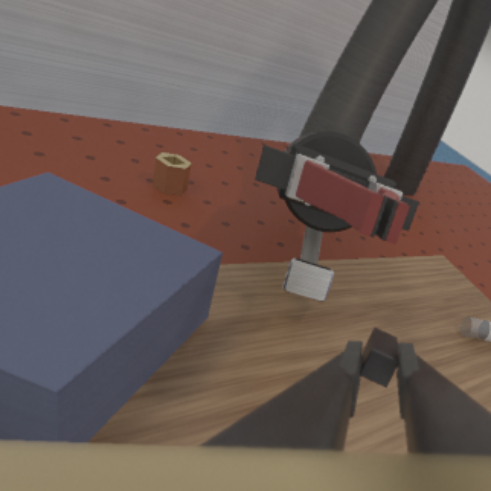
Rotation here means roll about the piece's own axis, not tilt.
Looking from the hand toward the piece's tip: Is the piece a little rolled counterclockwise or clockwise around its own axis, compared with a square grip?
Clockwise

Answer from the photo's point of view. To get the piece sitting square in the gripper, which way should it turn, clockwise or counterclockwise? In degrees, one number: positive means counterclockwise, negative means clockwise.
23
